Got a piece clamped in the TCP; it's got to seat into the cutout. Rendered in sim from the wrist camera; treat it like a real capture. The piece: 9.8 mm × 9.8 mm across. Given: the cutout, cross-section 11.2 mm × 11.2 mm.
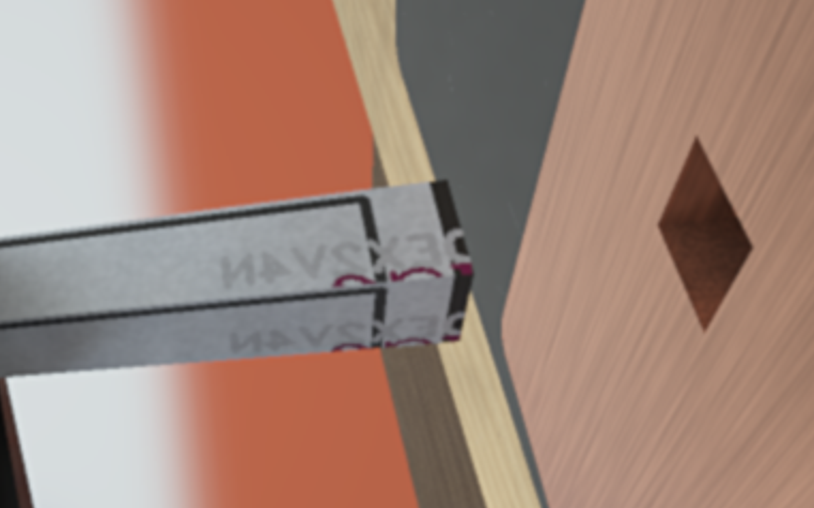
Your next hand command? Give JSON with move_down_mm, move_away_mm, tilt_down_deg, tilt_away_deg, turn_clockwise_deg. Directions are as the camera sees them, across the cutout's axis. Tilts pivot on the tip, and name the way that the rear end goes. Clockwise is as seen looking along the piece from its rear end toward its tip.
{"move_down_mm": 0.0, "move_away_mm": 0.0, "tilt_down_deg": 0, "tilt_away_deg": 0, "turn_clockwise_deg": 0}
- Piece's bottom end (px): (453, 261)
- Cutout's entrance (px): (700, 235)
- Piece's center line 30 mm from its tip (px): (97, 298)
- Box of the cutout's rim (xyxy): [657, 134, 753, 333]
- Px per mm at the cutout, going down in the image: 12.7
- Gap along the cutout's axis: 0.0173 m
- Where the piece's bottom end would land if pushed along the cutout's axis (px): (700, 235)
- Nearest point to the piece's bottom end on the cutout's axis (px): (453, 261)
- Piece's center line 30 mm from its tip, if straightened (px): (97, 298)
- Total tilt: 0°
